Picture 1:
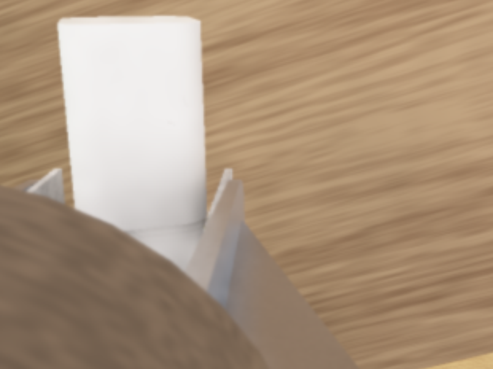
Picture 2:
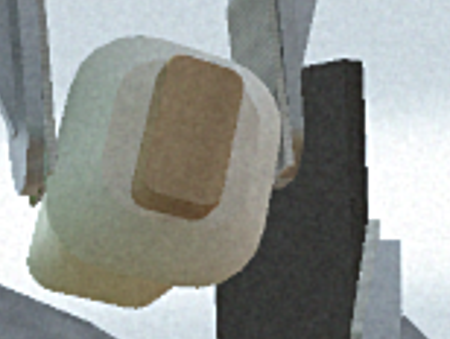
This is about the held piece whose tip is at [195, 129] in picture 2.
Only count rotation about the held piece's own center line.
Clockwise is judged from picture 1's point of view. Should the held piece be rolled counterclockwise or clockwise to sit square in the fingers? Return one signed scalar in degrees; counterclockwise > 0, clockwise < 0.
-17.4
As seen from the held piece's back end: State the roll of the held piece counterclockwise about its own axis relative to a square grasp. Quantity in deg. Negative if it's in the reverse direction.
17.4
